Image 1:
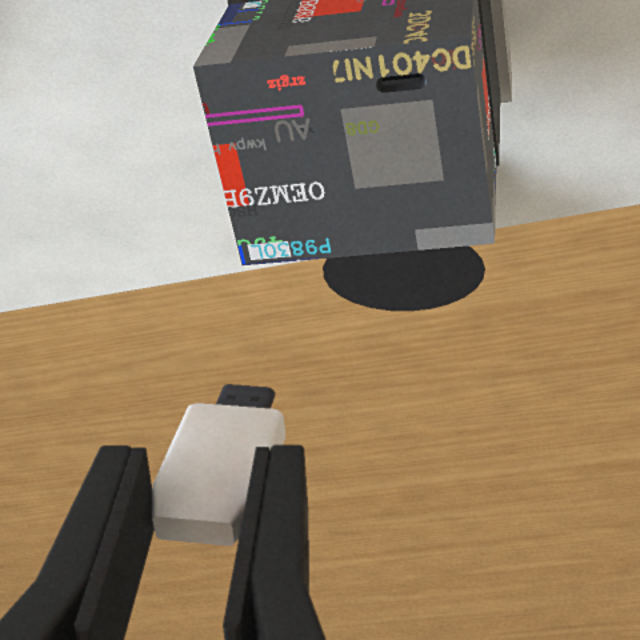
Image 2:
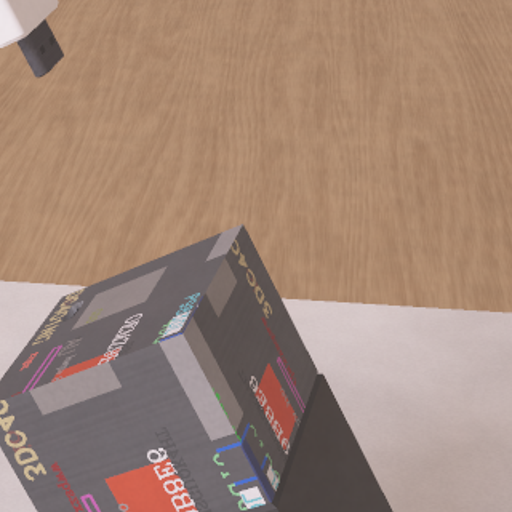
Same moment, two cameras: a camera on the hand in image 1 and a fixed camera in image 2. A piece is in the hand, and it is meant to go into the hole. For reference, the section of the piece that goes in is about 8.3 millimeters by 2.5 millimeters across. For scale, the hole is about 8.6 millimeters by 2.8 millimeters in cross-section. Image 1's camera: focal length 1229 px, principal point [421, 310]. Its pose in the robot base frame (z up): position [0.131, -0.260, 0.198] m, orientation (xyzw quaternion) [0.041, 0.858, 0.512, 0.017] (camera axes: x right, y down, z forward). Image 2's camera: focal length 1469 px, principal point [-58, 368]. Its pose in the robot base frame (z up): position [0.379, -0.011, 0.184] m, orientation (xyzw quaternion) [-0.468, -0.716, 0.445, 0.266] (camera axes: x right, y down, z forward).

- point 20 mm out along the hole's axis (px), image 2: [21, 218]
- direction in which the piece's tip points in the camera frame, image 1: [0.13, -0.56, 0.81]
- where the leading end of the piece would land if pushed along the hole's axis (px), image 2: [180, 313]
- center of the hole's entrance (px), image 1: [401, 83]
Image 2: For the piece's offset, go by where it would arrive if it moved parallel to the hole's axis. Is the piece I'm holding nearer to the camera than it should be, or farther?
It's nearer than it should be.
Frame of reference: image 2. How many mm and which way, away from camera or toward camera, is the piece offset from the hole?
34.4 mm toward the camera.
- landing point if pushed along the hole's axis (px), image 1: [292, 246]
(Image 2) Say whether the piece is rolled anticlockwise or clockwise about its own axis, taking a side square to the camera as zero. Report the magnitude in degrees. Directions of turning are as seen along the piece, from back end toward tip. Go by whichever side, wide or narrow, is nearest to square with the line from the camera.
30.6° clockwise
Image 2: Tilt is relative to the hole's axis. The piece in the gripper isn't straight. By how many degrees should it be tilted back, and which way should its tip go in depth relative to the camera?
4.5°, tip toward the camera
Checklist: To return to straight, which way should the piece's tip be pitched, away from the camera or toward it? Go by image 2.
The tip should be pitched 4.5° toward the camera.
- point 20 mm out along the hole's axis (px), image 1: [391, 132]
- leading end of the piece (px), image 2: [50, 67]
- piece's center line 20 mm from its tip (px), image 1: [214, 479]
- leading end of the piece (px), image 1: [249, 390]
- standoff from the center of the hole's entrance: 44.6 mm
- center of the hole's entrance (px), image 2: [72, 311]
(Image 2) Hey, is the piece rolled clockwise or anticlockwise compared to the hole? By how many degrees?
7.5° clockwise
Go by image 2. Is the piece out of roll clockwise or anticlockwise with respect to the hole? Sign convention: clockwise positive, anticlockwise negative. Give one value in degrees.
7.5
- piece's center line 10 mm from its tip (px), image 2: [19, 9]
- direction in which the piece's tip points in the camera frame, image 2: [0.49, 0.81, 0.31]
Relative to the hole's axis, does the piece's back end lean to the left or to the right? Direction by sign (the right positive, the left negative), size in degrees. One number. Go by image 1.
-3.4
